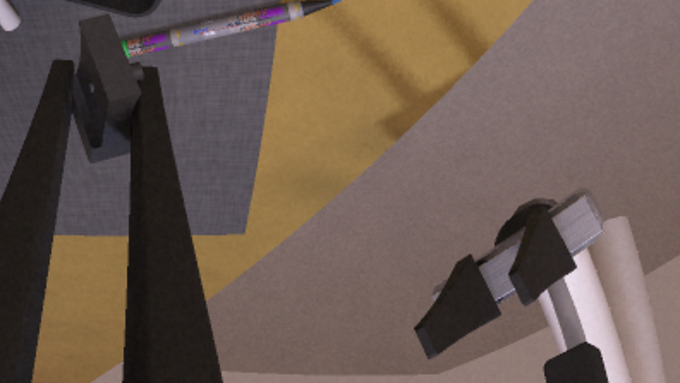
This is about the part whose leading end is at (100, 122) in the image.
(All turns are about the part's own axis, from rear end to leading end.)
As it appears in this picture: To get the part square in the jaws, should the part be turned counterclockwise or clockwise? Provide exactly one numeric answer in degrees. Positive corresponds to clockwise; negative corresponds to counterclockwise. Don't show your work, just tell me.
22
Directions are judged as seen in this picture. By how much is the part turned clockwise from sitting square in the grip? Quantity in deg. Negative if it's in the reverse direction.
-22
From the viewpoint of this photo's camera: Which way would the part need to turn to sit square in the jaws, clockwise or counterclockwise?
Clockwise
